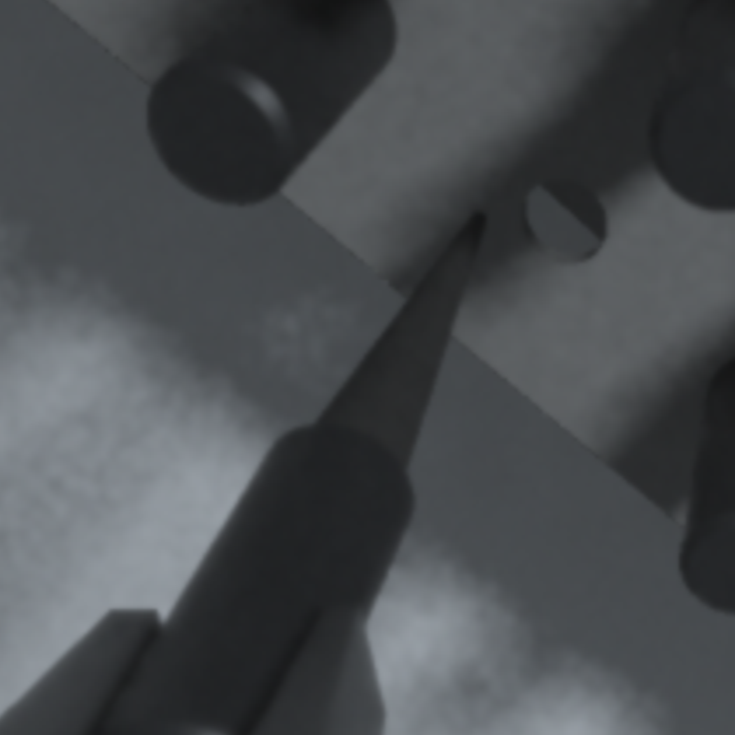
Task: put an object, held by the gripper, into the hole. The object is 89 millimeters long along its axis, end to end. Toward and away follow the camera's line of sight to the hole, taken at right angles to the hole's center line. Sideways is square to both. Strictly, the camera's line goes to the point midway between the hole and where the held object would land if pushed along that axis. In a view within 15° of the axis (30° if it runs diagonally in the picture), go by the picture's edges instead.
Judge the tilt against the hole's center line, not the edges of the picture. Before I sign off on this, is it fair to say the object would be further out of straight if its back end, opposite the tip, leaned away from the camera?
Yes

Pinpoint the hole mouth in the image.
(564, 222)

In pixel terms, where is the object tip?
(479, 219)

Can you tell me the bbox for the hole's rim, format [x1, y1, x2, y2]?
[521, 179, 607, 263]

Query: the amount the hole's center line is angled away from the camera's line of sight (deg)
22

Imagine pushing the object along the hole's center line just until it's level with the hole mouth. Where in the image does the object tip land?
(483, 210)
